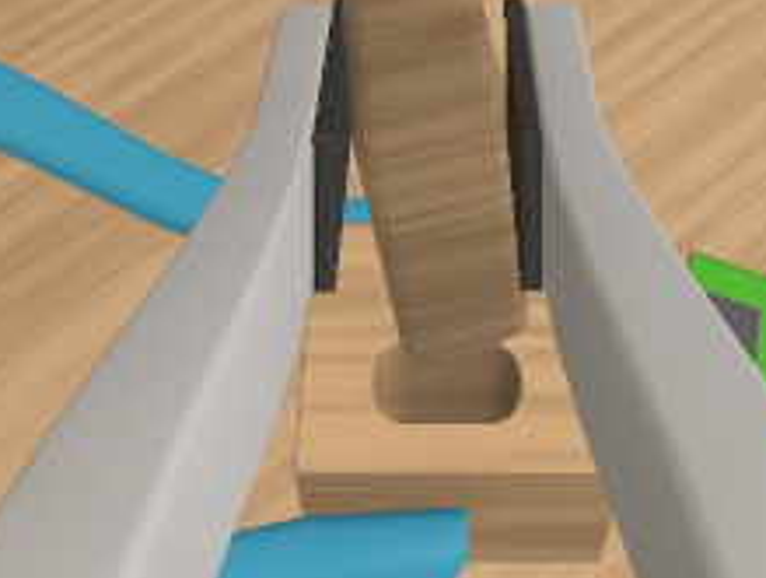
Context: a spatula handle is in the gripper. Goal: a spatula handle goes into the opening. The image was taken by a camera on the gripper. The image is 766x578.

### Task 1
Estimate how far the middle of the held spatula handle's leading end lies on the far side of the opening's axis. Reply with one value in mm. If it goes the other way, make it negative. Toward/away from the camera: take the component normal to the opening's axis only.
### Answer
1.6

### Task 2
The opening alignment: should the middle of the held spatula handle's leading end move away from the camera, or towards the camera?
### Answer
Towards

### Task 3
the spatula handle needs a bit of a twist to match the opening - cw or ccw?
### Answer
cw

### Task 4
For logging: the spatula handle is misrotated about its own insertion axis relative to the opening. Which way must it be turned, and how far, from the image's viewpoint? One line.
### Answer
clockwise 10.0 degrees

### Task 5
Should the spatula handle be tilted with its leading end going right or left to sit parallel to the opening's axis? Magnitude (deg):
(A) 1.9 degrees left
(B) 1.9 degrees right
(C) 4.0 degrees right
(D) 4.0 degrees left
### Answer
D

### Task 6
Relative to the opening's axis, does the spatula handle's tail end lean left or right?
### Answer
Left

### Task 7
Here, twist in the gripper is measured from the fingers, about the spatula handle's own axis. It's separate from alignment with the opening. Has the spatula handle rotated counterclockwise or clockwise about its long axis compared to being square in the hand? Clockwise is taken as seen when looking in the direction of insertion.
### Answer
Counterclockwise

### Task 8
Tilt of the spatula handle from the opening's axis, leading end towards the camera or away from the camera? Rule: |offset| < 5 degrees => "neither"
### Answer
neither

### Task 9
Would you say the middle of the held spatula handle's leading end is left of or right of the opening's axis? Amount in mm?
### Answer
Right, 2.1 mm

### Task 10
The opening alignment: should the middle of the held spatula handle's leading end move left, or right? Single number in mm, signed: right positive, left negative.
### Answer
-2.1

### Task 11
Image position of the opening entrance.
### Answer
(447, 382)

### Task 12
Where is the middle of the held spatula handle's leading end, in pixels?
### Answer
(466, 336)

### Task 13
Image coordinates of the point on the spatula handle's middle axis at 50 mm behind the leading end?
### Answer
(432, 126)

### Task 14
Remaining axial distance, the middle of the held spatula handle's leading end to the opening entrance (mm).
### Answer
9.2 mm

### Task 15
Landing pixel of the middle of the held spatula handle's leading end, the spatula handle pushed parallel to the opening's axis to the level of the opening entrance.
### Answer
(465, 366)

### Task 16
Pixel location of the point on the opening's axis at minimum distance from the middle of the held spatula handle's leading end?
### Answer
(447, 352)

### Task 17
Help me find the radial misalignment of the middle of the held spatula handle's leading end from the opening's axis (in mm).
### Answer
2.7 mm
